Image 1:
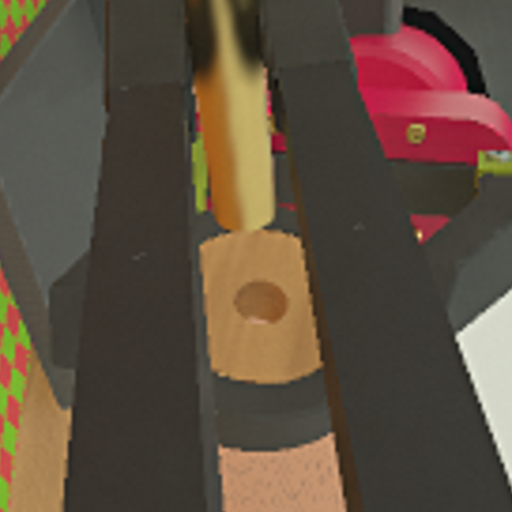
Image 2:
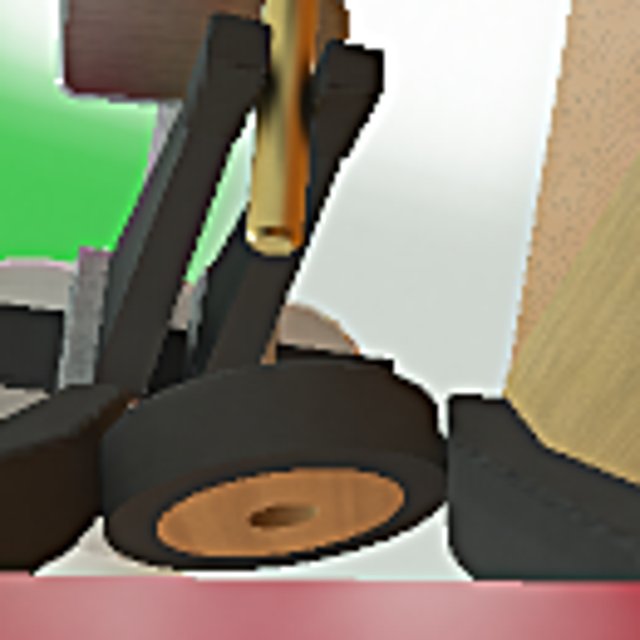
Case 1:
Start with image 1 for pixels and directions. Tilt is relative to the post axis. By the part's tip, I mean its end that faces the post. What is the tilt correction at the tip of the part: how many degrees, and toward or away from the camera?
7° away from the camera
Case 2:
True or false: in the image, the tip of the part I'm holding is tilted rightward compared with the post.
True
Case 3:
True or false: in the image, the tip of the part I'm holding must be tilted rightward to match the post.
False
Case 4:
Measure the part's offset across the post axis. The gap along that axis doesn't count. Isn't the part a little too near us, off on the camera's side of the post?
No
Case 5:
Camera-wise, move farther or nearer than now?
Nearer
